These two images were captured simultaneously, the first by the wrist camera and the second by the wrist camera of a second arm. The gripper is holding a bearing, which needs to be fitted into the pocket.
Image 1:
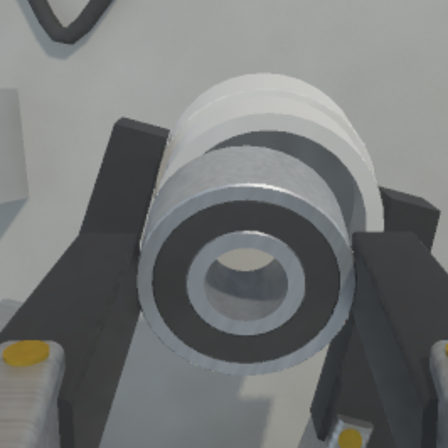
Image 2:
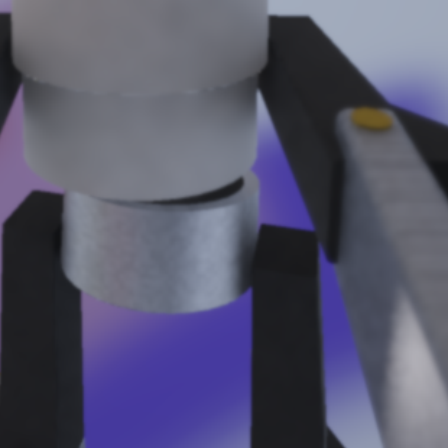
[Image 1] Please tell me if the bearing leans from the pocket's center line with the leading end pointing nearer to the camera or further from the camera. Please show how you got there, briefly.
Leading end at (245, 238)
10 mm back along its center line: (245, 268)
If it were straight, that would be at (245, 261)
The difference has a component of 7.8 px further from the camera
At about 6.02 px/mm, that's 7.8 / 6.02 = 1.3 mm
Its back end leans asin(1.3 / 10) = 7° that way, so its leading end points nearer to the camera
Answer: Nearer
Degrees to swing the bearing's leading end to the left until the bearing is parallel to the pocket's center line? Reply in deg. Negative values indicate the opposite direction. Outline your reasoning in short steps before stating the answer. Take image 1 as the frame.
Leading end at (245, 238)
10 mm back along its center line: (245, 268)
If it were straight, that would be at (245, 261)
The difference has a component of 0.0 px to the right
At about 6.43 px/mm, that's 0.0 / 6.43 = 0.0 mm
Its back end leans asin(0.0 / 10) = 0° that way
Answer: 0
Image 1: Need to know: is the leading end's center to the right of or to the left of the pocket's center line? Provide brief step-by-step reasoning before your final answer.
Leading end at (245, 238), pocket at (267, 226)
Gap along the axis ≈ 4.8 mm
Pushed straight in, it lands at (245, 228)
Its miss has a component of 23.0 px to the left
Scale that way ≈ 5.76 px/mm
Offset = 23.0 / 5.76 = 4.0 mm
Answer: Left
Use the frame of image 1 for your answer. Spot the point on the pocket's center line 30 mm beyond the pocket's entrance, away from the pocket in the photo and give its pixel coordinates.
(274, 301)
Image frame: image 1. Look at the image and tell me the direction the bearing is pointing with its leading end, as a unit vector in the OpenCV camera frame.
[0.01, -0.35, 0.93]
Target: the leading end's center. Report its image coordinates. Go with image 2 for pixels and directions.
(161, 174)
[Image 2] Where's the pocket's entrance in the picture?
(140, 143)
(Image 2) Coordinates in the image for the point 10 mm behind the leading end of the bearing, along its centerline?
(159, 232)
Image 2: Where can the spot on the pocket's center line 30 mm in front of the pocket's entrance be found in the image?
(140, 307)
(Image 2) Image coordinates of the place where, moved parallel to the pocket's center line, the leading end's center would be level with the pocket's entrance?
(161, 147)
